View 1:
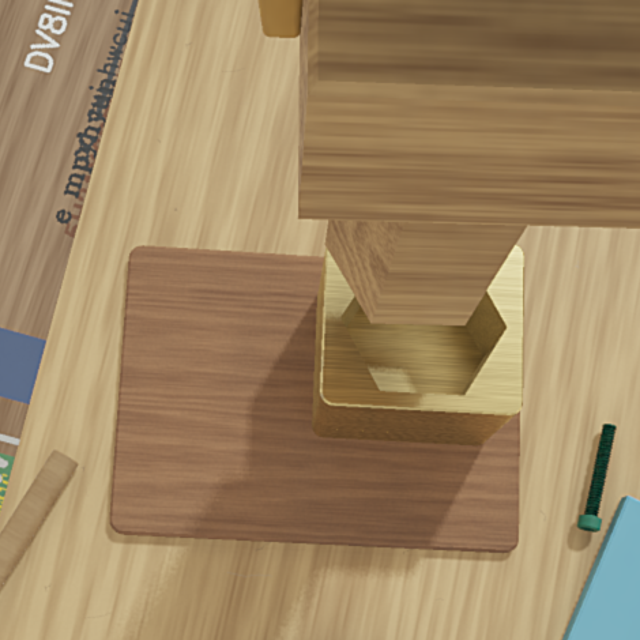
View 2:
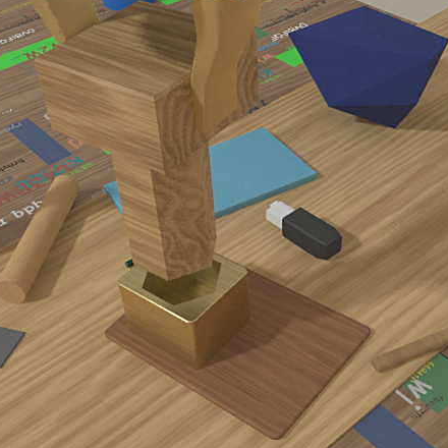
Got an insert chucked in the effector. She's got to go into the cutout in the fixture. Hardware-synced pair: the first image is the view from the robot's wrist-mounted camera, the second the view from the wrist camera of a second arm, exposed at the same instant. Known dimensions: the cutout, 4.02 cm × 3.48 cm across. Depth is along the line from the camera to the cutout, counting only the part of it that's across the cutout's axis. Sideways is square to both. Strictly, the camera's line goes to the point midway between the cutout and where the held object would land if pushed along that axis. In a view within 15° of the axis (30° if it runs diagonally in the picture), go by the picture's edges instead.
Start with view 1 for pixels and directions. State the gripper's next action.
Move the insert 8.4 mm to the right and 4.5 mm toward the viewer. Then slide it straight in.

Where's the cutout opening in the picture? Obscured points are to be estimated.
(424, 322)

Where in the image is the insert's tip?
(417, 247)

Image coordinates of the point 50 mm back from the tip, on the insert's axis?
(471, 108)

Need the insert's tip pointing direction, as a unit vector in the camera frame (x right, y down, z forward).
[-0.04, 0.13, 0.99]

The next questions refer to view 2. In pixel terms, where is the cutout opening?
(182, 275)

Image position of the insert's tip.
(175, 250)

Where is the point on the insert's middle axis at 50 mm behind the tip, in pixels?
(161, 153)

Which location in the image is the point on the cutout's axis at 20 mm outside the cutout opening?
(177, 243)

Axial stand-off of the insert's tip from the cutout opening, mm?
24.2 mm

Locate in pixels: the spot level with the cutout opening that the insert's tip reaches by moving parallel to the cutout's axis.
(181, 289)

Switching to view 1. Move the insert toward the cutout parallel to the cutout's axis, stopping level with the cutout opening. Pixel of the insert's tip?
(399, 291)

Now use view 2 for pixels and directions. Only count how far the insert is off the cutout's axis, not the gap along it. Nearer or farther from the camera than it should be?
nearer
